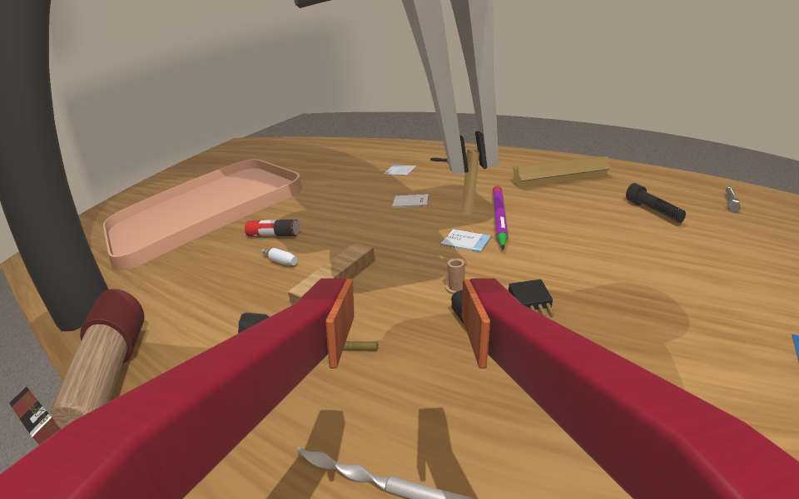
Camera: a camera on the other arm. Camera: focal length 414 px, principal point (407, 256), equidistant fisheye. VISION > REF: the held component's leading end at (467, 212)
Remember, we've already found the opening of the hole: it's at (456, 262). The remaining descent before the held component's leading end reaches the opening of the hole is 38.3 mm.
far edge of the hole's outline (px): (456, 259)
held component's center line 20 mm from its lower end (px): (470, 178)
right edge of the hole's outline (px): (461, 262)
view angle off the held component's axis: 63.6°
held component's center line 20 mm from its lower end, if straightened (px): (465, 177)
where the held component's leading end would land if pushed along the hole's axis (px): (468, 270)

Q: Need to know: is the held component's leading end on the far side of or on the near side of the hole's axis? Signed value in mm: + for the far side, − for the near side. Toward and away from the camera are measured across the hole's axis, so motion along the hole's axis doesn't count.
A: -9

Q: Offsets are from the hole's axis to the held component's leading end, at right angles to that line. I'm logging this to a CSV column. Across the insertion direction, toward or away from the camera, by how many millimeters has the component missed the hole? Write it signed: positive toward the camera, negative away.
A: 9

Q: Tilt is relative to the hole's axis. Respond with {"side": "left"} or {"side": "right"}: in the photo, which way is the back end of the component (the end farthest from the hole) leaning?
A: {"side": "right"}

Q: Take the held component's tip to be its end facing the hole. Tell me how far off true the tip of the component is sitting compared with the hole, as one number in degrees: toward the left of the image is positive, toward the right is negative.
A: 7.3°

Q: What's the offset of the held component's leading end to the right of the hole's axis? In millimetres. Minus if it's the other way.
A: 8

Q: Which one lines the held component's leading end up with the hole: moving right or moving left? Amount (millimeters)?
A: 8 mm left
